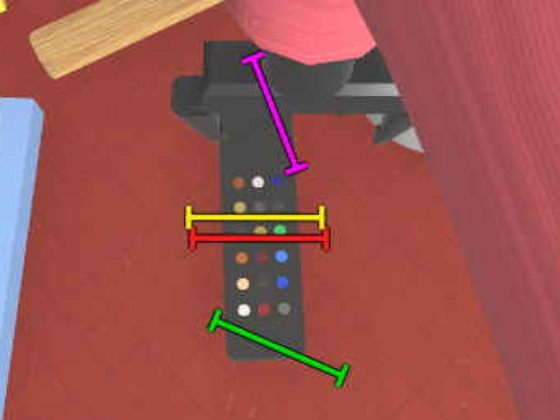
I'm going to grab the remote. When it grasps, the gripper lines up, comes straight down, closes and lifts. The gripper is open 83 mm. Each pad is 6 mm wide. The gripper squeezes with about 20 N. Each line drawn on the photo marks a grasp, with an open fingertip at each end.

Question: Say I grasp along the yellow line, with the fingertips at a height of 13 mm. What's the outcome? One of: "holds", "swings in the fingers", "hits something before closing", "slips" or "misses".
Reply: holds
